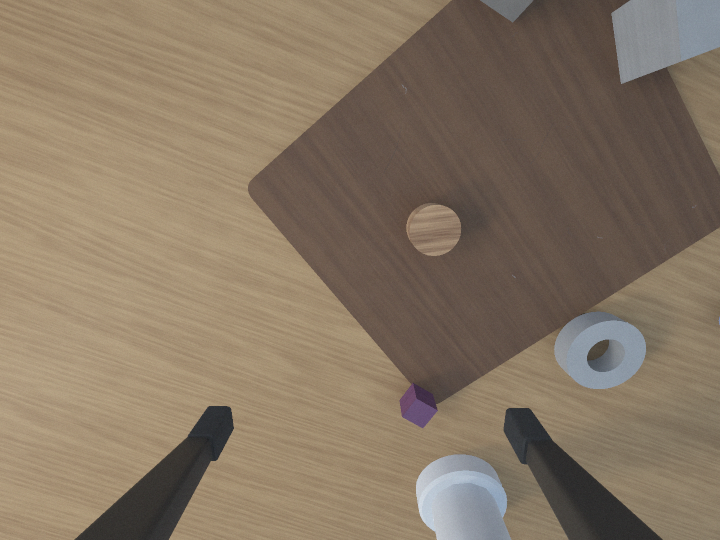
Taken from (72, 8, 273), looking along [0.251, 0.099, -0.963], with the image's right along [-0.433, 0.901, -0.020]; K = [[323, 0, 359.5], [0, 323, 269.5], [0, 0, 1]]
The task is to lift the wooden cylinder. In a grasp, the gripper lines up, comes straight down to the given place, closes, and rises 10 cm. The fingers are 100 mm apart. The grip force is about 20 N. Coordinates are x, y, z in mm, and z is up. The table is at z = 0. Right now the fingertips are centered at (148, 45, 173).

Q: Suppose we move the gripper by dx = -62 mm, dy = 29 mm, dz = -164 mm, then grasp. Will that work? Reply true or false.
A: true

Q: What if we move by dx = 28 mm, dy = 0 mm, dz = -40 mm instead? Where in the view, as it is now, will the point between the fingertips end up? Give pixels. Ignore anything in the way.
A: (342, 405)

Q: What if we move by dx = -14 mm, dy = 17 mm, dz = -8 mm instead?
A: (423, 392)

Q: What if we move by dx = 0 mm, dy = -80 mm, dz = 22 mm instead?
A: (110, 366)

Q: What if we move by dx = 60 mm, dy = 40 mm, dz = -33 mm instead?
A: (386, 489)
